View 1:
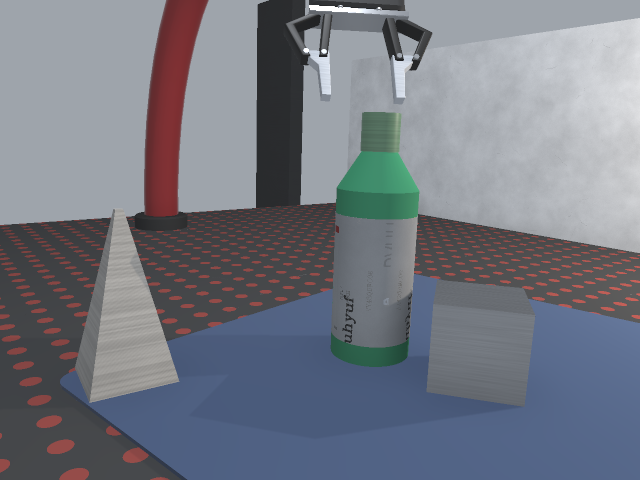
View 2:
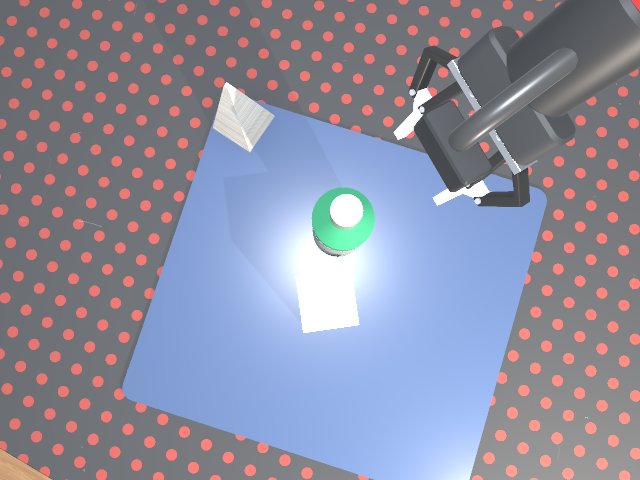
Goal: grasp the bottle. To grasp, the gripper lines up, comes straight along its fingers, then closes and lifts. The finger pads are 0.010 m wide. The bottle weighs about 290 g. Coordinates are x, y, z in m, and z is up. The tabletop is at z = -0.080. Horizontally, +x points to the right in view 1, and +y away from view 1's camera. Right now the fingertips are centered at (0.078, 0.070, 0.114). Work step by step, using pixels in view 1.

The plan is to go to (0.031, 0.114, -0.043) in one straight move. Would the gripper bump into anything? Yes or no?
Path of the gripper's tip: (363, 99) to (303, 267)
Height above the table: 0.194 m to 0.037 m
Nothing is in the way.
Answer: No
